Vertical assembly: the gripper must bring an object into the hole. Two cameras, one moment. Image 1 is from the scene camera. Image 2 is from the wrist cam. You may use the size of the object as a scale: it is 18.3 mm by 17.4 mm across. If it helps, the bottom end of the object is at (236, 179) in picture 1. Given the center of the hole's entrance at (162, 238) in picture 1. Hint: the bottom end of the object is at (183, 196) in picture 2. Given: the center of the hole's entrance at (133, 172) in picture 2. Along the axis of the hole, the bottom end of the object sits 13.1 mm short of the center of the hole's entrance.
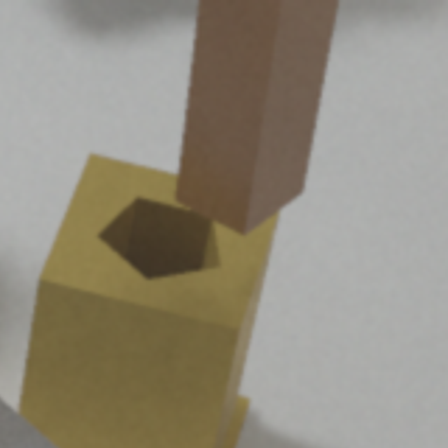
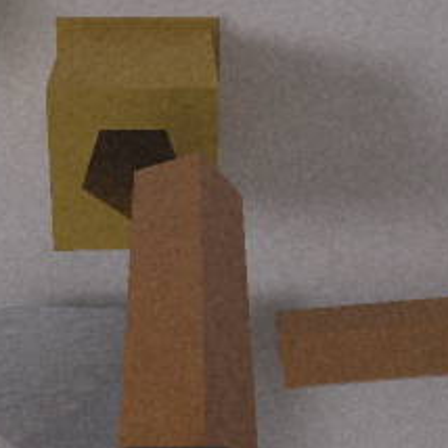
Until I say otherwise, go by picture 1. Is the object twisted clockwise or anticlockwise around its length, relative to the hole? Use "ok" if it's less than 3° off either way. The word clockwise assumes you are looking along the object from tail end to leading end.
anticlockwise
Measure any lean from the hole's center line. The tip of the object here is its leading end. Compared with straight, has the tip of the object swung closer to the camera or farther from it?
farther
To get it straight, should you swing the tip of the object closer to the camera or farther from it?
closer
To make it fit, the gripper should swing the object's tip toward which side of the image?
Left
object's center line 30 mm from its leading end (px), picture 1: (256, 47)
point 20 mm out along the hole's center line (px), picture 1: (184, 129)
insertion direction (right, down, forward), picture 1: [-0.07, 0.66, 0.75]
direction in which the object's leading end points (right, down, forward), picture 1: [0.03, 0.44, 0.90]
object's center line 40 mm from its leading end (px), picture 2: (183, 380)
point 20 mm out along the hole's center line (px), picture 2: (130, 217)
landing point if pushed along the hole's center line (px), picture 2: (182, 168)
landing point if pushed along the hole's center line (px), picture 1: (221, 250)
